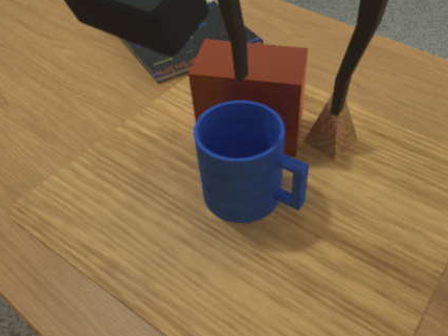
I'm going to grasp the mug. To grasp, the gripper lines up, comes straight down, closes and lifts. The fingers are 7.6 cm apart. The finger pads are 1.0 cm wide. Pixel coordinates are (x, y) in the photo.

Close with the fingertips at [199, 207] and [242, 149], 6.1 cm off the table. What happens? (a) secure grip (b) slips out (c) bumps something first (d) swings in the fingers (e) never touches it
a
